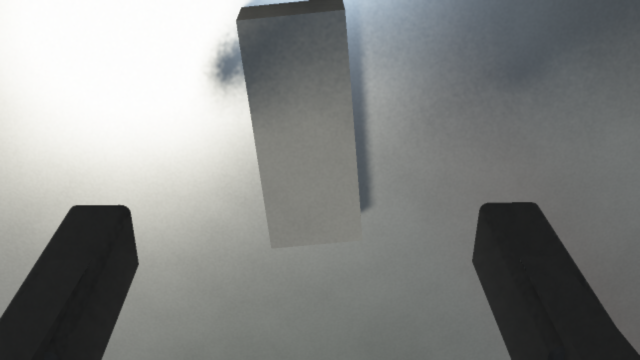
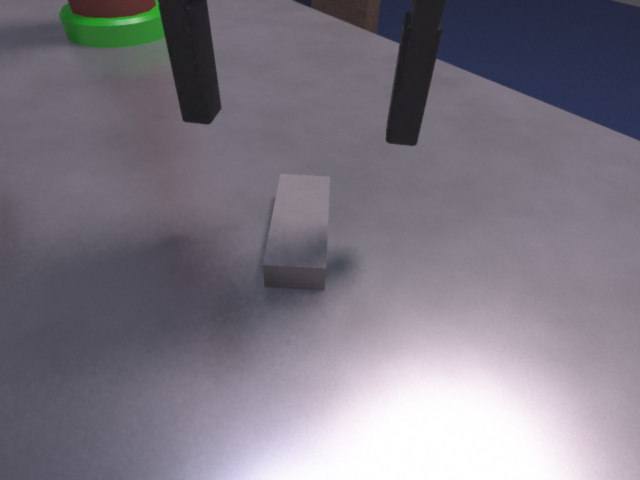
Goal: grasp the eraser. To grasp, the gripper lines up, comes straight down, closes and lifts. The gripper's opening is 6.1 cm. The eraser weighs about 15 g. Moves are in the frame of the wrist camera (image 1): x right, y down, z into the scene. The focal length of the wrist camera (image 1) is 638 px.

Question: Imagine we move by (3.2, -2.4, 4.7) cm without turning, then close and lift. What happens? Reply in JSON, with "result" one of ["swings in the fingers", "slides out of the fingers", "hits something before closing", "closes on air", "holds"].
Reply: {"result": "hits something before closing"}

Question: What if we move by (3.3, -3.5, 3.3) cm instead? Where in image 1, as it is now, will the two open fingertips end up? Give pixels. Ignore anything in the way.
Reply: (320, 73) and (582, 72)

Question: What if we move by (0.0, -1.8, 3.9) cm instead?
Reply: (182, 148) and (435, 147)

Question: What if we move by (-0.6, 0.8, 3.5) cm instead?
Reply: (152, 256) and (411, 254)

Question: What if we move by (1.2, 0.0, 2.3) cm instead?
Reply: (220, 228) and (503, 226)

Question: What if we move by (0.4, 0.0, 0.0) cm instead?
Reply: (155, 236) and (494, 234)

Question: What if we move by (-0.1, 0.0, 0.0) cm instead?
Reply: (132, 236) and (471, 234)

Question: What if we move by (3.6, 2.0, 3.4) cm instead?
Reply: (333, 311) and (594, 308)

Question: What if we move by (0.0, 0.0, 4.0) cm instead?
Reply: (183, 222) and (434, 220)
